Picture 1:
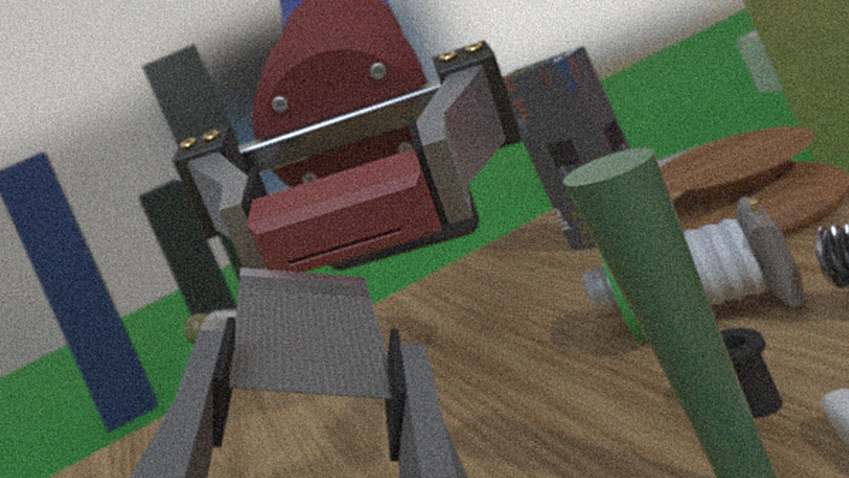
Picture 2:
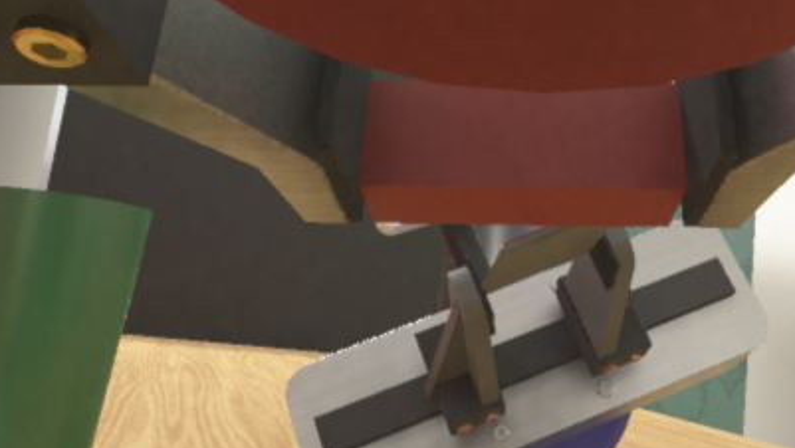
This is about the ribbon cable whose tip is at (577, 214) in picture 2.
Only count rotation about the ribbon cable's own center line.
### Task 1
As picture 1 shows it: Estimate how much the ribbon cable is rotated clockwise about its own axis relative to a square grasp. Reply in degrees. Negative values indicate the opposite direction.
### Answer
3
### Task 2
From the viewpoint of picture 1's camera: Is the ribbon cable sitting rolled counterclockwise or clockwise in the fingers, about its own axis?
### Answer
Clockwise
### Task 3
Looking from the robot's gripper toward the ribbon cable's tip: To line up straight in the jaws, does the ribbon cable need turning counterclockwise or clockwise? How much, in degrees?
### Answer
Counterclockwise, 3 deg
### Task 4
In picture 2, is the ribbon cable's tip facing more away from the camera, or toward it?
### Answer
Toward
